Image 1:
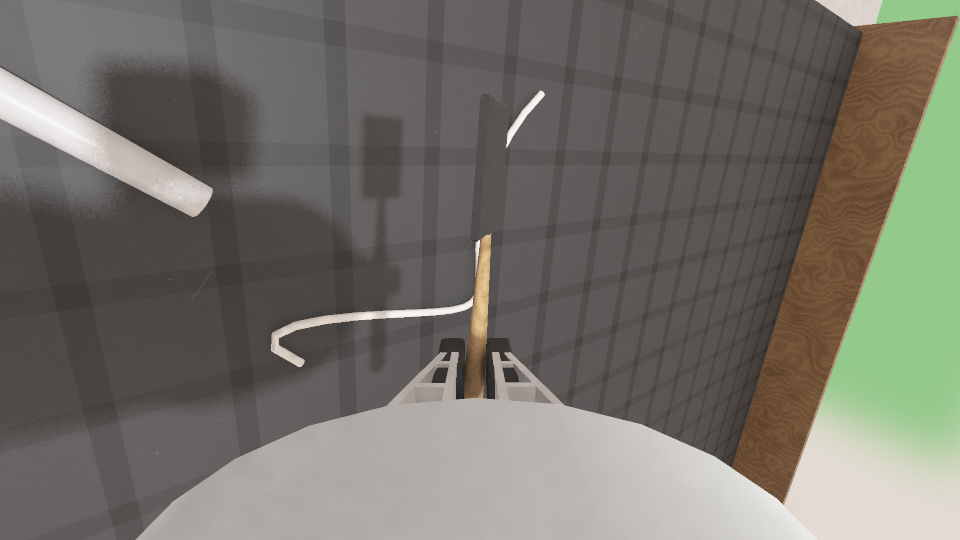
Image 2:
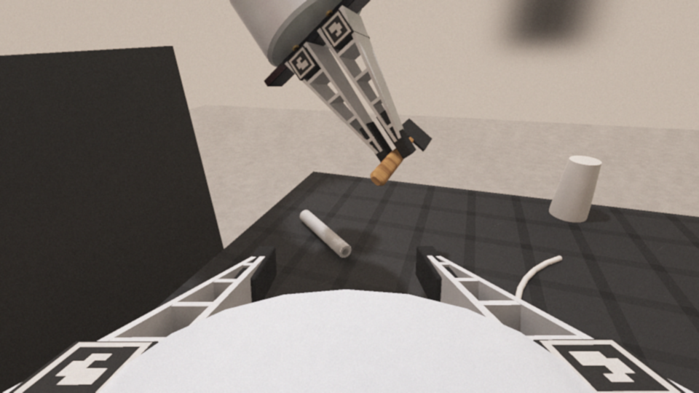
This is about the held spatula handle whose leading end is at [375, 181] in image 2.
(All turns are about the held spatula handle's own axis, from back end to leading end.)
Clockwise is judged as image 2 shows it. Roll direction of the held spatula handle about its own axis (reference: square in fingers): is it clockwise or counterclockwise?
counterclockwise

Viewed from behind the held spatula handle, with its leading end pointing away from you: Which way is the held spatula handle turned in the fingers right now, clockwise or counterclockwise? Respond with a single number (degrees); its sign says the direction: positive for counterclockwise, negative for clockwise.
-15

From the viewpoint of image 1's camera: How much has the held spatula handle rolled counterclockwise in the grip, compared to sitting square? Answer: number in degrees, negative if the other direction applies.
-15

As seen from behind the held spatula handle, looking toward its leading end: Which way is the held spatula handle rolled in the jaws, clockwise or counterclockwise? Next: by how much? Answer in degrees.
15° clockwise
